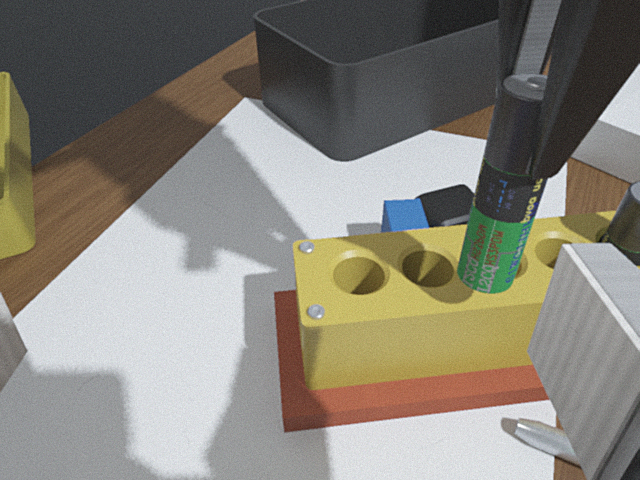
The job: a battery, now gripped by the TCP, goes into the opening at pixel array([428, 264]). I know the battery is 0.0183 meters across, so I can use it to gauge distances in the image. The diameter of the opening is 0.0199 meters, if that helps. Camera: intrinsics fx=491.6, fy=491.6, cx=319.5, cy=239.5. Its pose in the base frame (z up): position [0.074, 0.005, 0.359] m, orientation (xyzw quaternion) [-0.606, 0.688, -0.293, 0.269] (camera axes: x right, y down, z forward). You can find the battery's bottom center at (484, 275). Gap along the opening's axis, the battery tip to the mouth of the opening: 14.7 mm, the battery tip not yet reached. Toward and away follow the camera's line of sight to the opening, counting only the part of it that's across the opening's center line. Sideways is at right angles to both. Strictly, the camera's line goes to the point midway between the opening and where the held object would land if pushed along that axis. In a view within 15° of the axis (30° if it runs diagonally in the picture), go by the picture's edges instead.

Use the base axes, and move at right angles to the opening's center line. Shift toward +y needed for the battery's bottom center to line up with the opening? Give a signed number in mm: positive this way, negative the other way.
11
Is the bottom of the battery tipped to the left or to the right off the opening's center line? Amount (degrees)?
Right, 1 degree
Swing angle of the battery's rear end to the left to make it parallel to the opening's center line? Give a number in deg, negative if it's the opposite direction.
-1
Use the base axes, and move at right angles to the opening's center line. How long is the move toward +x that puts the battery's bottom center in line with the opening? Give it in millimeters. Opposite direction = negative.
21
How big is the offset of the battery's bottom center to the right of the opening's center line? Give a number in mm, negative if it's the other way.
20
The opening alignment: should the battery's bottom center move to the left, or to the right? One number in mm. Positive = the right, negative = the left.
-20
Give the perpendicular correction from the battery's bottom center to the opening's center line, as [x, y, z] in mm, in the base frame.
[20.7, 11.3, 0.0]
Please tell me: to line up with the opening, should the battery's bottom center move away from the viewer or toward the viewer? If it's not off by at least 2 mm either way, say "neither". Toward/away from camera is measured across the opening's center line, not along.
Away
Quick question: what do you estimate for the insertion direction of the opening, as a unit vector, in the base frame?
[0.00, 0.00, -1.00]
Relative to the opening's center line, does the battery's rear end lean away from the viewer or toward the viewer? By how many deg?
Away, 3 degrees
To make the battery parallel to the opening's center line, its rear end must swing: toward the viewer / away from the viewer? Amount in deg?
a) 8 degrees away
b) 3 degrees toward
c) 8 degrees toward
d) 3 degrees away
b
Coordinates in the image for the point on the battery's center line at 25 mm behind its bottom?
(501, 214)
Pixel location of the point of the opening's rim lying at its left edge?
(403, 258)
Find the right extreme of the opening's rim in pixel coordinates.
(454, 271)
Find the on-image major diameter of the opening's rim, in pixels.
53 px
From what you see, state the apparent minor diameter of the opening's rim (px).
36 px
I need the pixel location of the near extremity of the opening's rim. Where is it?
(422, 283)
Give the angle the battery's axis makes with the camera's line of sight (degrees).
49 degrees
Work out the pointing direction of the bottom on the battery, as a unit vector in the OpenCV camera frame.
[0.01, 0.77, 0.64]
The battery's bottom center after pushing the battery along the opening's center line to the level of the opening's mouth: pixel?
(475, 303)
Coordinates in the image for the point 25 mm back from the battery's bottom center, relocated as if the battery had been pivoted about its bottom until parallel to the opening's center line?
(502, 218)
